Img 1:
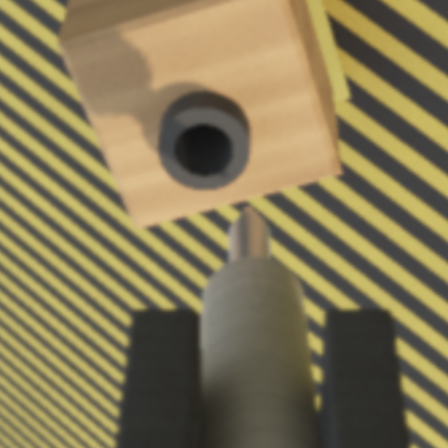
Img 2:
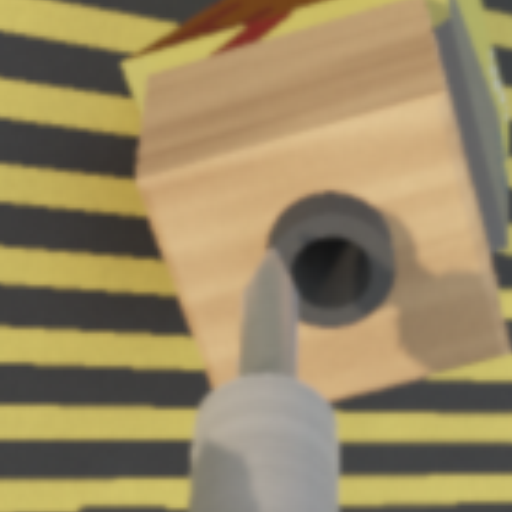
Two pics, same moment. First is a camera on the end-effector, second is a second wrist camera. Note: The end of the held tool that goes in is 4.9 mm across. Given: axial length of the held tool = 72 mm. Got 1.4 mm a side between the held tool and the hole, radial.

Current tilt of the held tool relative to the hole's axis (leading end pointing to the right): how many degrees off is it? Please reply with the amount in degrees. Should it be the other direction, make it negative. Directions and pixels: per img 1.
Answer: -1
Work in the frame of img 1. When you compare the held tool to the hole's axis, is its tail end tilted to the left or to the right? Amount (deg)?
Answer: 1° right
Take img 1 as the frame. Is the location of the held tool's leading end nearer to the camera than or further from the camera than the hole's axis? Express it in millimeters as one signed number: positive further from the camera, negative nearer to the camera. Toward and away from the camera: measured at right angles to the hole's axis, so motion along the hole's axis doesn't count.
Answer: +5.0
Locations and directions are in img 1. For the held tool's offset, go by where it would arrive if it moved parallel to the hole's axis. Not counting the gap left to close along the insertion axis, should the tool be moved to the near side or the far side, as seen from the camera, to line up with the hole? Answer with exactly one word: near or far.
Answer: near
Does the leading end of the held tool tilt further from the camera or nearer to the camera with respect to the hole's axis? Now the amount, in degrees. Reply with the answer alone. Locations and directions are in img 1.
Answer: 7° further
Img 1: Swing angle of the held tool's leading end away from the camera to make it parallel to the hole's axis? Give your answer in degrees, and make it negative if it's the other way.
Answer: -7
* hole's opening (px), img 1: (204, 150)
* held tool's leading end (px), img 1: (247, 208)
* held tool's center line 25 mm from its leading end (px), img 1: (253, 300)
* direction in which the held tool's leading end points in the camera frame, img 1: [-0.03, -0.51, 0.86]
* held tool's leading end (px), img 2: (271, 251)
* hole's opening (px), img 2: (331, 273)
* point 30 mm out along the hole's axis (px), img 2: (344, 447)
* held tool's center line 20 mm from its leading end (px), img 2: (267, 388)
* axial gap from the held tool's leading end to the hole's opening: 5.8 mm
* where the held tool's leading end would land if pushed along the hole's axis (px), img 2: (270, 222)
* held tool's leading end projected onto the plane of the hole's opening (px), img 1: (248, 186)
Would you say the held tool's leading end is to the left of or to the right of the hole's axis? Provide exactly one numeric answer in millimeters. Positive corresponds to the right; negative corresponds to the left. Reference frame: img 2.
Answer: -5.3
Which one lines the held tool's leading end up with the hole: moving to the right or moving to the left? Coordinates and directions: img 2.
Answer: right
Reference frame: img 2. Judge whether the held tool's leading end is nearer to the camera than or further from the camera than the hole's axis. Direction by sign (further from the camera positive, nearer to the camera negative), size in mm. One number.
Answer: -5.6
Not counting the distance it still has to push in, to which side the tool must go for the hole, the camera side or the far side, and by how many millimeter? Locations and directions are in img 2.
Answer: To the far side, 5.6 mm.
